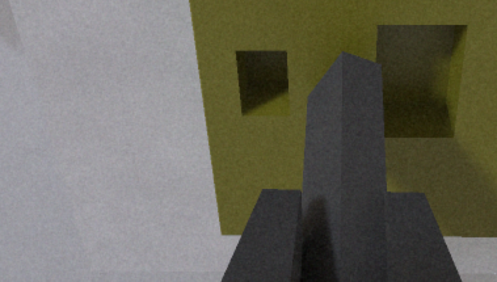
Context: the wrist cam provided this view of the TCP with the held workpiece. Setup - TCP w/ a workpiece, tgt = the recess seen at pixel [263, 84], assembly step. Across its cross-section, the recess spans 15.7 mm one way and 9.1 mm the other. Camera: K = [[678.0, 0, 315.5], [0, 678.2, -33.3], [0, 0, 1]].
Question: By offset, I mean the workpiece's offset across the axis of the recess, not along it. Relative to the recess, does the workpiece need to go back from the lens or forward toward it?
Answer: Back from the lens, 3.6 mm.

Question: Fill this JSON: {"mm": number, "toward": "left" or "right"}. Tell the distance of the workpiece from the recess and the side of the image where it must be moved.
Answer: {"mm": 14.3, "toward": "left"}

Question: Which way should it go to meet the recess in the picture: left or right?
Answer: Left

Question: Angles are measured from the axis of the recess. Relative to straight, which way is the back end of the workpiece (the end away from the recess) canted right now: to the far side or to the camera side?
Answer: Far side

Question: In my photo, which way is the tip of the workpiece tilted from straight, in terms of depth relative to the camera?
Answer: Toward the camera

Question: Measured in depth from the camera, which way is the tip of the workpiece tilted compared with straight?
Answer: Toward the camera

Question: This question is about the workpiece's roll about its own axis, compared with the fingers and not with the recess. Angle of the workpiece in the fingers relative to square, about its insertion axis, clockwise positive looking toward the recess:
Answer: +26.6°

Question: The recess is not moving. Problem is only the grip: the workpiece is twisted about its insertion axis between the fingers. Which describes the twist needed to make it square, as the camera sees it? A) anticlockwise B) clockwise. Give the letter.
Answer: A

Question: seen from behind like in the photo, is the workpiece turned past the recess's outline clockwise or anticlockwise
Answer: clockwise

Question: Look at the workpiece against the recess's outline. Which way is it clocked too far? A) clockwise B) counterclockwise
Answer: A

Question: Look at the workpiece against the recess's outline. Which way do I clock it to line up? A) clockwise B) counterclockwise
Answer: B
